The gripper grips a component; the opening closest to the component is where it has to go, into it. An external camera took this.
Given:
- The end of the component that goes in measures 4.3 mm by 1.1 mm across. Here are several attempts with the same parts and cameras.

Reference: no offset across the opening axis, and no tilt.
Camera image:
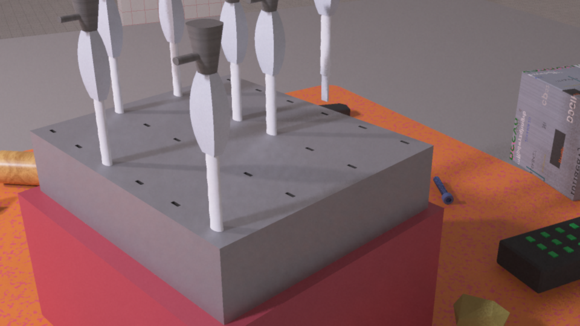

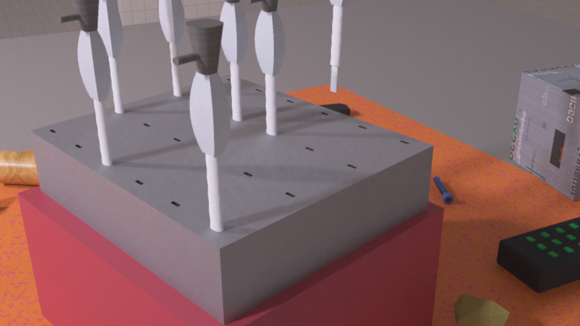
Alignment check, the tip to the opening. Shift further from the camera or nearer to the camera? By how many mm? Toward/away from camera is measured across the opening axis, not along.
nearer, 5 mm
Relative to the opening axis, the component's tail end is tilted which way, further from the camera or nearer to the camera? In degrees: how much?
further, 3°
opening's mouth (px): x=324, y=113
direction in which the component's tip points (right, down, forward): [-0.03, 0.93, 0.38]
